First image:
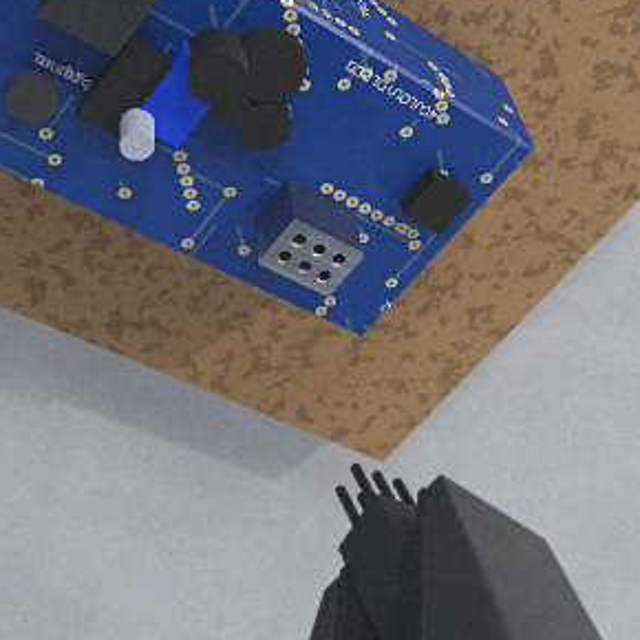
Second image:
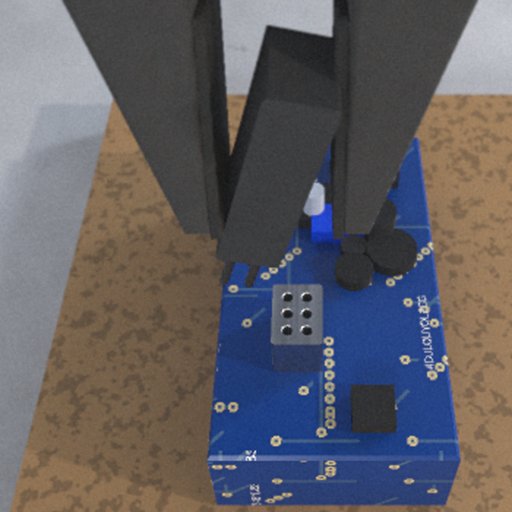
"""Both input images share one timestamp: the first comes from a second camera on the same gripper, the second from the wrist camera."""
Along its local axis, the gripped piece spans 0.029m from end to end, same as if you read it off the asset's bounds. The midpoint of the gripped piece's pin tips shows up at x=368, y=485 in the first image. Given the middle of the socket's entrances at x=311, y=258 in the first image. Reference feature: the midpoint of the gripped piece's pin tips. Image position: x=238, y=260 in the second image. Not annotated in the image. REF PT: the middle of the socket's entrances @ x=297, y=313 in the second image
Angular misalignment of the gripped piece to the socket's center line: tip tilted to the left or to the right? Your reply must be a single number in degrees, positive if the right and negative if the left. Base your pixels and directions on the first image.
-13
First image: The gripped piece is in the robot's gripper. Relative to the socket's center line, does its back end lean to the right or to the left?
Right
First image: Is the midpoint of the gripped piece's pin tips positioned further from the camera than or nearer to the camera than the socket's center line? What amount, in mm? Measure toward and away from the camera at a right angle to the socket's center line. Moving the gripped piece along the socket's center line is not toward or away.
Further, 9.6 mm
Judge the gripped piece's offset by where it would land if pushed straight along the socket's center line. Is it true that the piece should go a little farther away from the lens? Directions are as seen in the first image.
No
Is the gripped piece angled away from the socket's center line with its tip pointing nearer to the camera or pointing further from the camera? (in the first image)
Further
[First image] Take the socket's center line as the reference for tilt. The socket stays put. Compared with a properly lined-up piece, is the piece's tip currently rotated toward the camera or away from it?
The tip is rotated 7° away from the camera.
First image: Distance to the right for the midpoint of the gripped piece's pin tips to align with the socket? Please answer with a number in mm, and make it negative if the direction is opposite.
-1.6
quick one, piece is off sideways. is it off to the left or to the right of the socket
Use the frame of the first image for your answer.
to the right
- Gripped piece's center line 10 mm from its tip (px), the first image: x=409, y=559
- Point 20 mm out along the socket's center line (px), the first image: x=336, y=399
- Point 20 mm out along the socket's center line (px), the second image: x=295, y=216
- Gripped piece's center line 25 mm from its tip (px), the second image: x=292, y=99
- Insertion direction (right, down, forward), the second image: [0.00, 0.68, 0.73]
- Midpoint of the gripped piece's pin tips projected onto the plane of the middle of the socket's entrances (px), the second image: x=250, y=366
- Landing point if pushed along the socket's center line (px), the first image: x=338, y=323
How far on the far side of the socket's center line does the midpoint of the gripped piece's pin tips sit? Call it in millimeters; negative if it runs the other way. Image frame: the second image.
-7.3
